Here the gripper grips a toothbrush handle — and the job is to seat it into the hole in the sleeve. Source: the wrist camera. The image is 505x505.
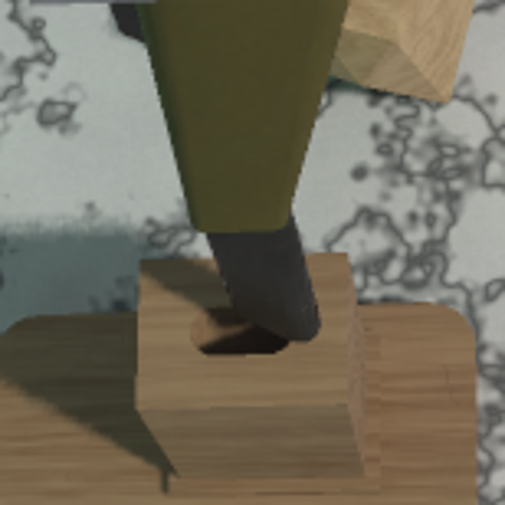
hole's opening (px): [242, 330]
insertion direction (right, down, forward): [0.13, 0.16, 0.98]
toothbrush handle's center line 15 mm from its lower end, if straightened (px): [266, 279]
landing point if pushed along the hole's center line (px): [282, 330]

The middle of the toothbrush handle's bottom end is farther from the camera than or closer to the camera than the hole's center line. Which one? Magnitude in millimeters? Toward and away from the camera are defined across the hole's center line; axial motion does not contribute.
1.9 mm closer

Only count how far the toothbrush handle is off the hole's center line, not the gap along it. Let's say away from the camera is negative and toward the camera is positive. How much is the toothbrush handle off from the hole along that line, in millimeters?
+1.9 mm

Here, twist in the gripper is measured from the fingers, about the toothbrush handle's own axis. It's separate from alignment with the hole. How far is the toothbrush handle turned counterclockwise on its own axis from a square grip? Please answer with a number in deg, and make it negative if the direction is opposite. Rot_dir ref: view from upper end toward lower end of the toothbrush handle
-32

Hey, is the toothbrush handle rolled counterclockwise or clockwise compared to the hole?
clockwise

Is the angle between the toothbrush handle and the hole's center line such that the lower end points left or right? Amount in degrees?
0°

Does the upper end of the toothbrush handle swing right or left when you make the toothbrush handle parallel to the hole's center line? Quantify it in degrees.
0°
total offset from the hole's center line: 5.1 mm
